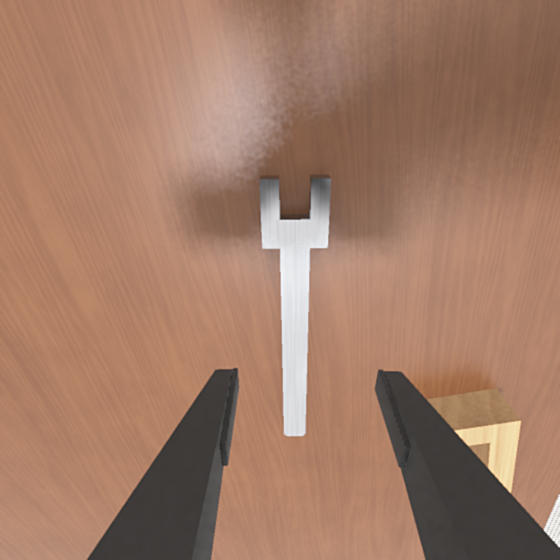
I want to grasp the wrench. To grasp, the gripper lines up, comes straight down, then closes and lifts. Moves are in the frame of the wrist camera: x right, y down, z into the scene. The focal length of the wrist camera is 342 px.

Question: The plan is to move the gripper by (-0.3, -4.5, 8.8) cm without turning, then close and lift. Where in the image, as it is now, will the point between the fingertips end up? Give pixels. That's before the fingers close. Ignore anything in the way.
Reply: (290, 261)

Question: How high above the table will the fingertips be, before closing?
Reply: 0.6 cm

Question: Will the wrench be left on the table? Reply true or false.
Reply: false

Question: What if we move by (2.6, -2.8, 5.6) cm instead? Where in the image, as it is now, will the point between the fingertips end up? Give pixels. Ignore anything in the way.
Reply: (349, 292)

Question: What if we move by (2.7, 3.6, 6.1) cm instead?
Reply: (349, 413)
